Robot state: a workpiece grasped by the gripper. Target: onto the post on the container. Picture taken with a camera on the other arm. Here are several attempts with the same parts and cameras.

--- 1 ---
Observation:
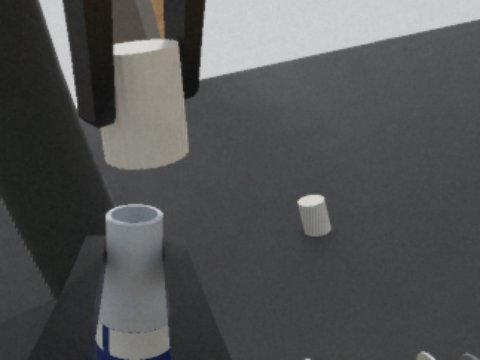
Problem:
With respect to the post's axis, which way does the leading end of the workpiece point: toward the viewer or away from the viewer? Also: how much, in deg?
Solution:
away, 5°
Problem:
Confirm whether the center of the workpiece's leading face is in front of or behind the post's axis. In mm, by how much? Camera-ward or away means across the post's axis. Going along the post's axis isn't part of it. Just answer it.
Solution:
in front, 5 mm
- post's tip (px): x=134, y=213
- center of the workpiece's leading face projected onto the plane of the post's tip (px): x=147, y=219

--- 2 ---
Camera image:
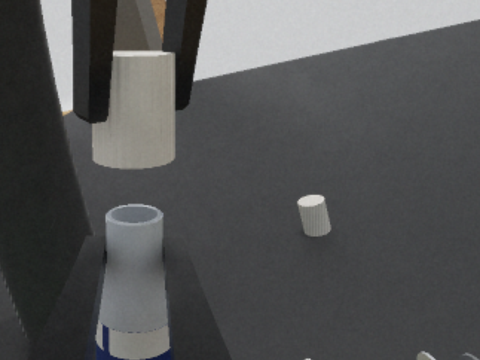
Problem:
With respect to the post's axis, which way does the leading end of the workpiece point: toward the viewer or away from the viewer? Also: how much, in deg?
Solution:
0°
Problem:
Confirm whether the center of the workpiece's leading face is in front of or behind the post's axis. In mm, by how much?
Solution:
0 mm
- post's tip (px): x=134, y=213
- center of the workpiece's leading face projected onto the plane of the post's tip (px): x=134, y=213

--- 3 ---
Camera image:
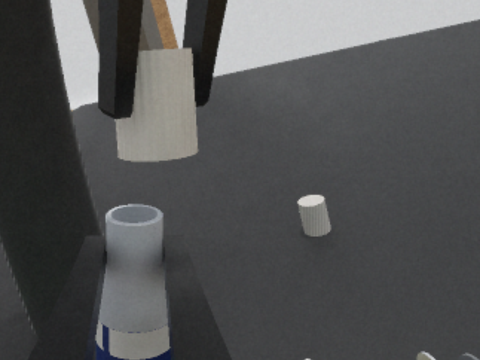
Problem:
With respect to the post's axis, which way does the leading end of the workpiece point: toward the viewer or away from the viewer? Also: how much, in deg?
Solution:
toward, 5°
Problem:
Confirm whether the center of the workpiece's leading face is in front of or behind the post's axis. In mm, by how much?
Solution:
behind, 3 mm
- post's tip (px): x=134, y=213
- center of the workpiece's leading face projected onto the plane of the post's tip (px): x=158, y=210

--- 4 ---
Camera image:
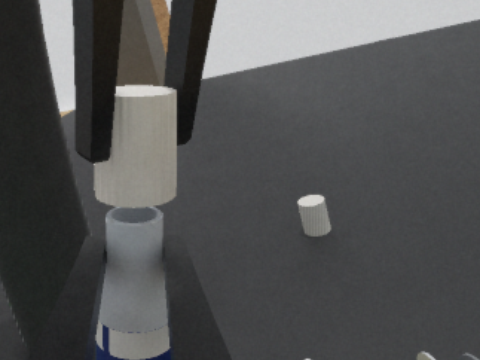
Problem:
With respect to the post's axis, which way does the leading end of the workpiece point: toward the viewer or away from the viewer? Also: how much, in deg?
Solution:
0°
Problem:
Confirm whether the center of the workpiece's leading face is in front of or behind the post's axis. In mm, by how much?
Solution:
in front, 2 mm
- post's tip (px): x=134, y=213
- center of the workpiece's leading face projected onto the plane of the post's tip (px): x=135, y=216

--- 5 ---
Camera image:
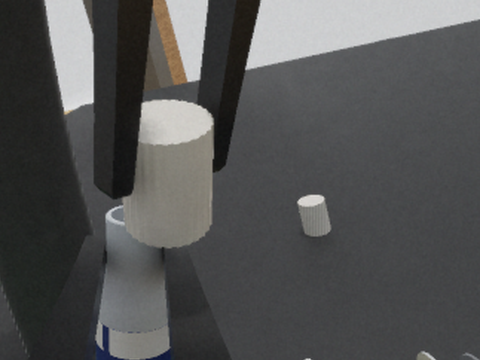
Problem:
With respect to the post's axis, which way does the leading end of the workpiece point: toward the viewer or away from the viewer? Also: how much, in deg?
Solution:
away, 17°
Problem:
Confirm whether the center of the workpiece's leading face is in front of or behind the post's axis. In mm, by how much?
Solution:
in front, 12 mm
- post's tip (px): x=134, y=213
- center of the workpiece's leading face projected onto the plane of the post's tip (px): x=167, y=231

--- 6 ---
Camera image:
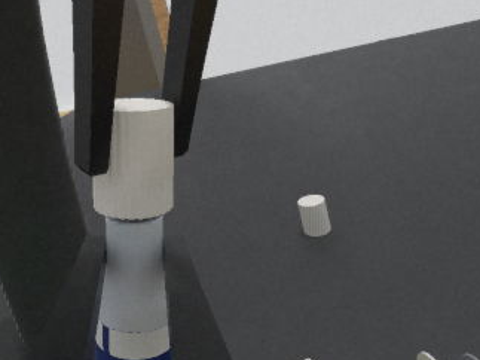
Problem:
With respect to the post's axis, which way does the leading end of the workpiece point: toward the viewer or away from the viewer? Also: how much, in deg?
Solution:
0°
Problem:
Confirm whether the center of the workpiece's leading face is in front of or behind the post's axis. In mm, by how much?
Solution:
0 mm
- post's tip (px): x=134, y=213
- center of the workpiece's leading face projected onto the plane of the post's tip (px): x=133, y=213

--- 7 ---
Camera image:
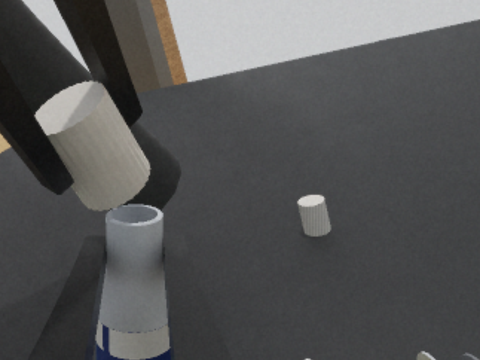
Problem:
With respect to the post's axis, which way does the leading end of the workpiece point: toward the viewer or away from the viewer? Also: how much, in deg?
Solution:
away, 22°
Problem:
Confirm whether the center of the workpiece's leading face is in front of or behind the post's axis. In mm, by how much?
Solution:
behind, 7 mm
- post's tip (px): x=134, y=213
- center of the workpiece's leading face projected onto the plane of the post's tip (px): x=116, y=205

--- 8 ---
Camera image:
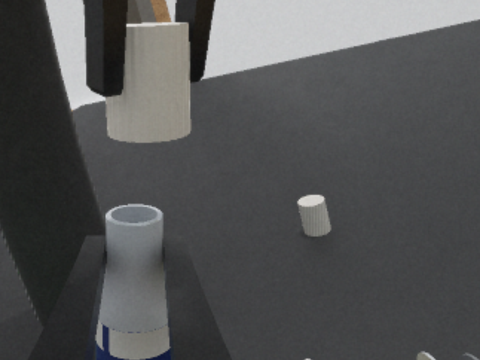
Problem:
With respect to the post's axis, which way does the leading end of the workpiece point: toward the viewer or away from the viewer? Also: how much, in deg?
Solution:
away, 2°
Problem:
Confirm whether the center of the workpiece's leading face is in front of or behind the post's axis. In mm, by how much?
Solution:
in front, 2 mm
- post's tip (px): x=134, y=213
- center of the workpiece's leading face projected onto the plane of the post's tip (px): x=149, y=216
